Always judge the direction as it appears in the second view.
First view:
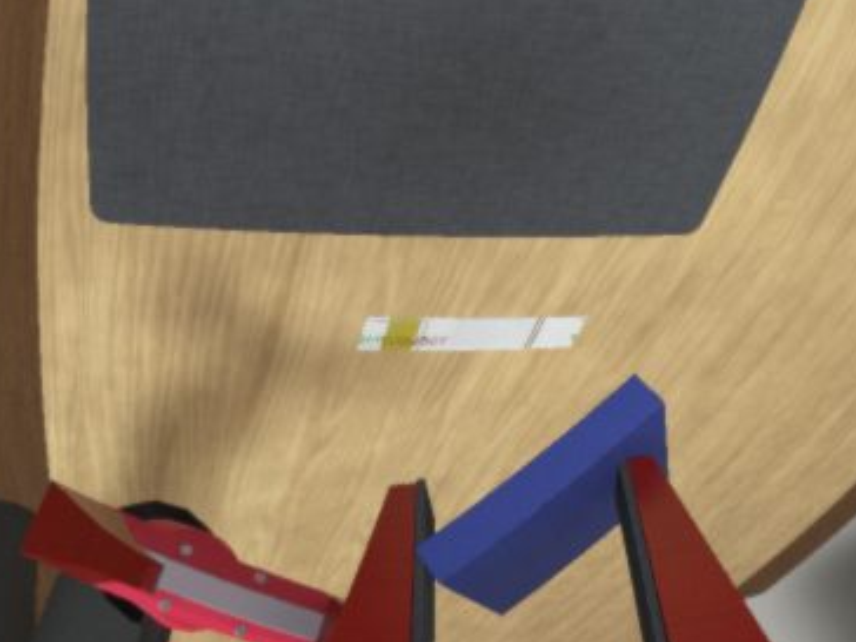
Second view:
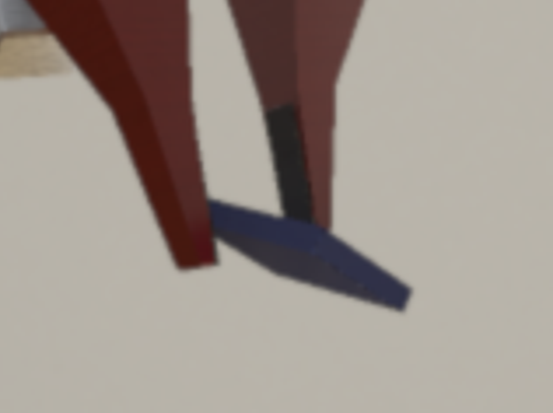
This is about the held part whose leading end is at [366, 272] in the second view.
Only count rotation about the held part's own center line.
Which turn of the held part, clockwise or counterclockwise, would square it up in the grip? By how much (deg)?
counterclockwise, 32°
